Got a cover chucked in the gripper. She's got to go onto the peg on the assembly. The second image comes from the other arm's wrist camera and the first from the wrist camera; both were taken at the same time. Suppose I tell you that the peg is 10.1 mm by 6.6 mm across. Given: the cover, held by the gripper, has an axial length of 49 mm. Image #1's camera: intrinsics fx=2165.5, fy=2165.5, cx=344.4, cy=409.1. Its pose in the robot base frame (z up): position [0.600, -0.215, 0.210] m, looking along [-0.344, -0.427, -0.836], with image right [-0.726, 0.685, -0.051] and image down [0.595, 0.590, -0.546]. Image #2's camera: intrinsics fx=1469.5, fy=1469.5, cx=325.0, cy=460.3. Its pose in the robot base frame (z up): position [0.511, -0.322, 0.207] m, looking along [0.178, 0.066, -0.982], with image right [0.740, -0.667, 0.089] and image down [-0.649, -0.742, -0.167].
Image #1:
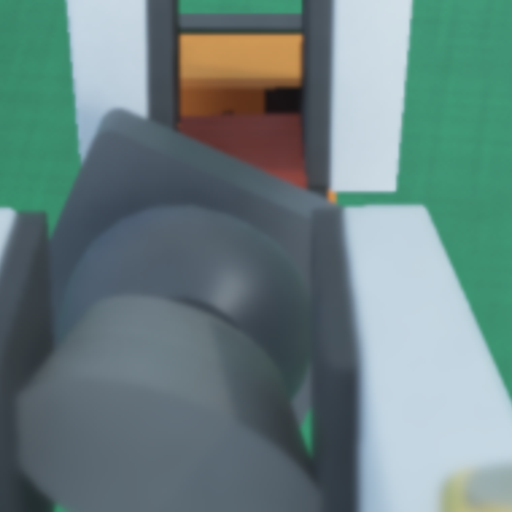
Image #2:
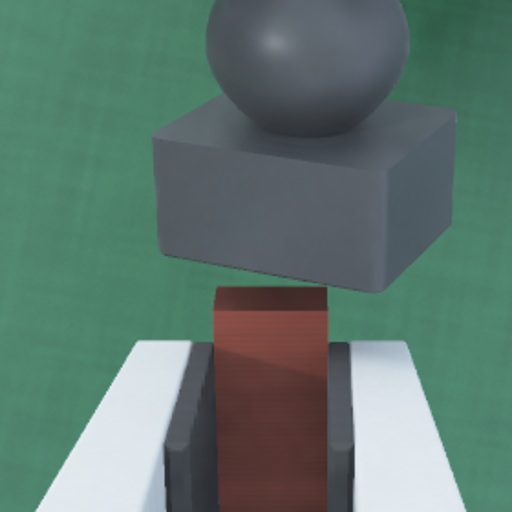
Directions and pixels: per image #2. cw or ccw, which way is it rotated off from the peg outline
cw
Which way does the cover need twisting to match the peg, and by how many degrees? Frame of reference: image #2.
Counterclockwise, 25°
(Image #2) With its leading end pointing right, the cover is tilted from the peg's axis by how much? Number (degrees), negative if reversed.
0
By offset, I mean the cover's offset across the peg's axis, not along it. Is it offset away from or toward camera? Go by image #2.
Away
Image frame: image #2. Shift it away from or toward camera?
Toward
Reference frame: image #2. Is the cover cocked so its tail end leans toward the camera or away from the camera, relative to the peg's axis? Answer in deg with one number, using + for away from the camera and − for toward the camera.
-5
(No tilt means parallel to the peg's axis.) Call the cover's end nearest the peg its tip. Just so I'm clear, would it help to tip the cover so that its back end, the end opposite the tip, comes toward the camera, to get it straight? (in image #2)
No
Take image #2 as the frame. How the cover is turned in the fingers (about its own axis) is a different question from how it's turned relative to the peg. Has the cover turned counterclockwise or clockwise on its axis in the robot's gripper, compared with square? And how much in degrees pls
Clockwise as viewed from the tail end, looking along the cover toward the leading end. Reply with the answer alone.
25° clockwise
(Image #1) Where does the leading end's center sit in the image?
(194, 270)
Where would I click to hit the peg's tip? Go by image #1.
(239, 226)
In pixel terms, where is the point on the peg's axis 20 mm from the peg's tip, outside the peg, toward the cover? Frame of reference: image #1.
(238, 312)
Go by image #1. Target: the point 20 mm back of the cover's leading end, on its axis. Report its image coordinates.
(186, 339)
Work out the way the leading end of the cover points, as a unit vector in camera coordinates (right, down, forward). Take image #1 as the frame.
[-0.04, -0.29, 0.96]
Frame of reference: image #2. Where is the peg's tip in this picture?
(271, 298)
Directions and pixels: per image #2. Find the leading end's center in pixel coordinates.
(308, 238)
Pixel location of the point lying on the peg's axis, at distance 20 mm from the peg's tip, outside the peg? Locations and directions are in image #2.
(267, 70)
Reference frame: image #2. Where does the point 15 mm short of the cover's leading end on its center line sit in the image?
(307, 71)
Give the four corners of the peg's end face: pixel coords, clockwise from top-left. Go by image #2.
(216, 286), (326, 286), (327, 310), (212, 311)
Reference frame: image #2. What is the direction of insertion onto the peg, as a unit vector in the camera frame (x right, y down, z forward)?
[0.00, 0.90, 0.43]
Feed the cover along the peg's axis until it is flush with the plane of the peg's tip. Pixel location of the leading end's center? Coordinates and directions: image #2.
(308, 291)
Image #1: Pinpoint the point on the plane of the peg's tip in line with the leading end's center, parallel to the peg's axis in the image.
(196, 250)
